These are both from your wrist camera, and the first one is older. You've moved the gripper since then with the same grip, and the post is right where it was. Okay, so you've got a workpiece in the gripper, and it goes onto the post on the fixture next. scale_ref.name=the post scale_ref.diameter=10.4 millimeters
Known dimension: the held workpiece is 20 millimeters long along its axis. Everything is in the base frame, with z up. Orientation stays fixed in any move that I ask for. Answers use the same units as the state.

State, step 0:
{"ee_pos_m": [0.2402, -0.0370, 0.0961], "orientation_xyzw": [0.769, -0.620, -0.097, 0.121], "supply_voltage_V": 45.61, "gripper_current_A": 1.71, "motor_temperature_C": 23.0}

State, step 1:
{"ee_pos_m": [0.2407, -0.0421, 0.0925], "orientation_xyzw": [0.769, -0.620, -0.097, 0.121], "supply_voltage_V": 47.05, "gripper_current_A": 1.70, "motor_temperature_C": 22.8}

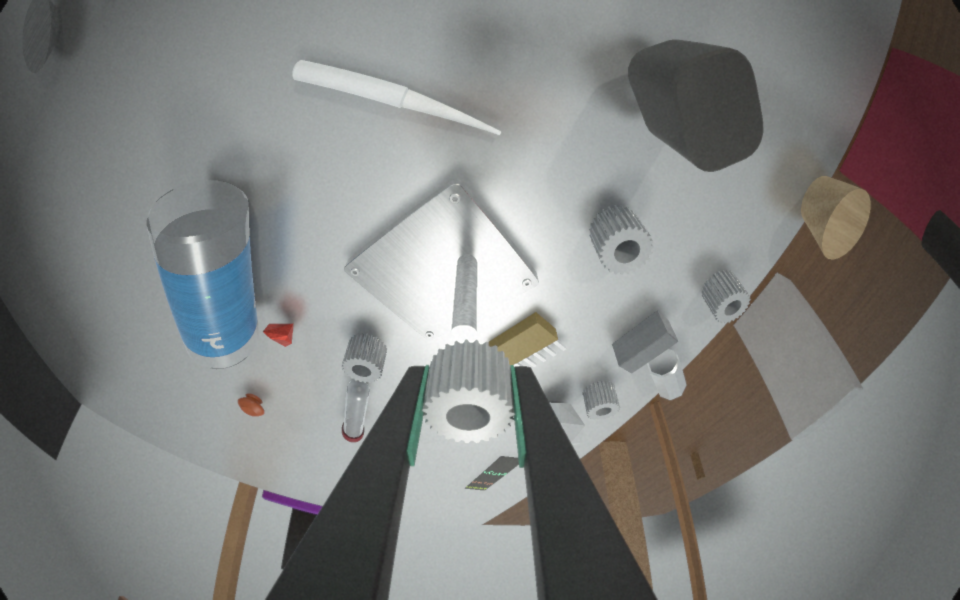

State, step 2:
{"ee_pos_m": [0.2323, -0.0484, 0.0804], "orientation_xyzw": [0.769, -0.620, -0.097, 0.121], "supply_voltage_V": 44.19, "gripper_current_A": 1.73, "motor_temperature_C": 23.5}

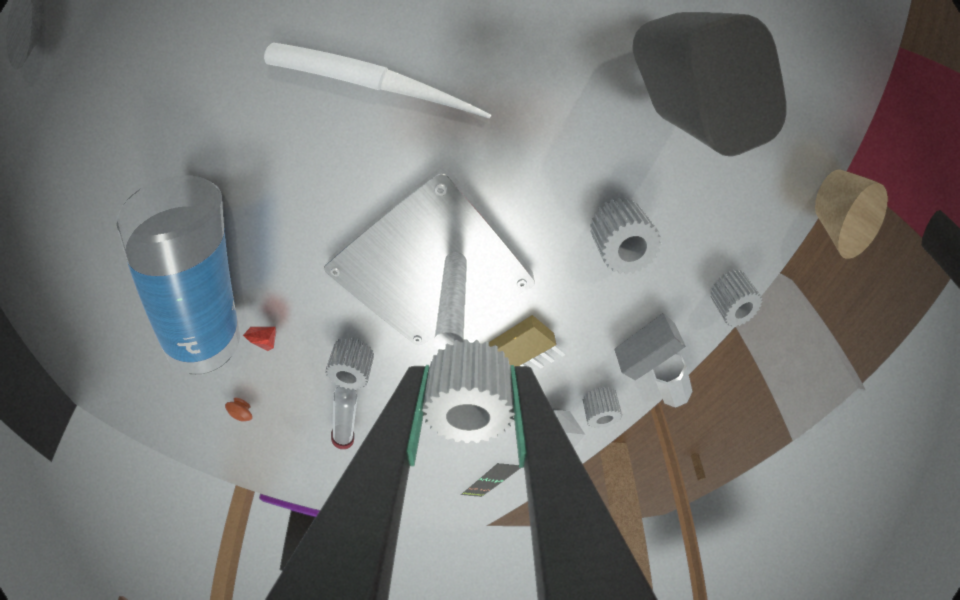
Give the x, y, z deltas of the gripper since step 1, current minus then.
[-0.0084, -0.0063, -0.0121]
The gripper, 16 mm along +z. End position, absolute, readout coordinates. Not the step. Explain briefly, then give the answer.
Now at [0.2323, -0.0484, 0.0804]
Move by [0.0000, 0.0000, 0.0160]
x: 0.2323 + 0.0000 = 0.2323
y: -0.0484 + 0.0000 = -0.0484
z: 0.0804 + 0.0160 = 0.0964
=> [0.2323, -0.0484, 0.0964]
